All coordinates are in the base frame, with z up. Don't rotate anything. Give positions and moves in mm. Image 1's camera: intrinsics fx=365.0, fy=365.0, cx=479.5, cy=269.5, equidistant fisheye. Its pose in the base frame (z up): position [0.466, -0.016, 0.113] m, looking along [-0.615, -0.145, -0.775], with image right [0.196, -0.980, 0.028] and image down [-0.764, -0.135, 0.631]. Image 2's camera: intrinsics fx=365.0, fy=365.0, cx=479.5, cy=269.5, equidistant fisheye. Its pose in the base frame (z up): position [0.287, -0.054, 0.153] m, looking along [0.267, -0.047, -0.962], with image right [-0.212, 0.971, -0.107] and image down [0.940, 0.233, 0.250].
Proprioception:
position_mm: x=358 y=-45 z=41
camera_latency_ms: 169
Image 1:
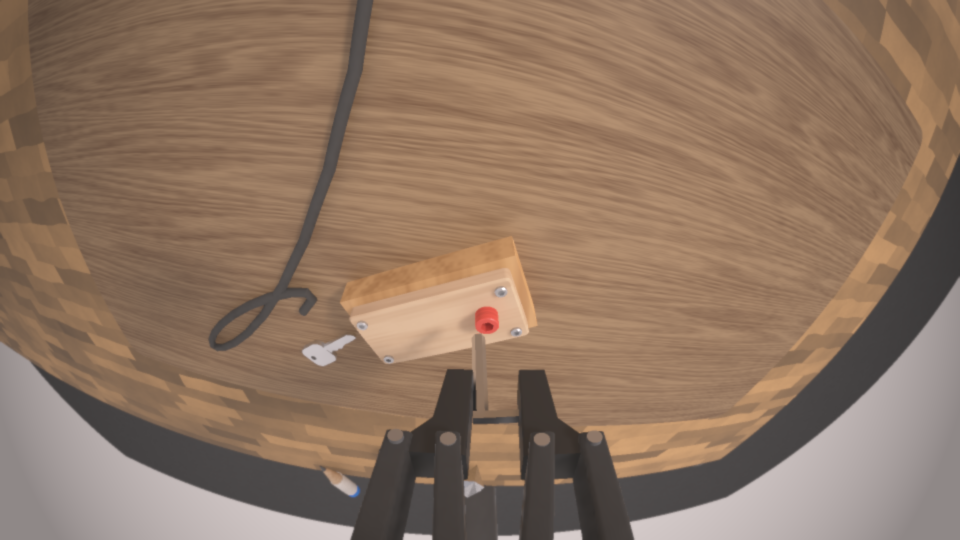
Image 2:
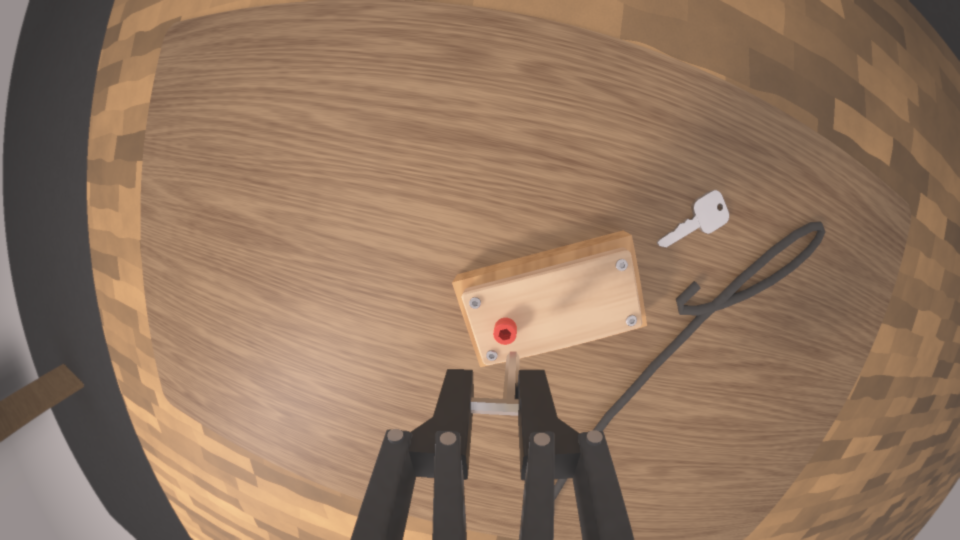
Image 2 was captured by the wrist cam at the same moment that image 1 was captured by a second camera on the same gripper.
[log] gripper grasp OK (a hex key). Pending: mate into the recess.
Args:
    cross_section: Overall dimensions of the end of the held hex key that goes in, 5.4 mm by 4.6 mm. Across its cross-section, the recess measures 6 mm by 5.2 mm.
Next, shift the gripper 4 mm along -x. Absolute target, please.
x=354 y=-45 z=41
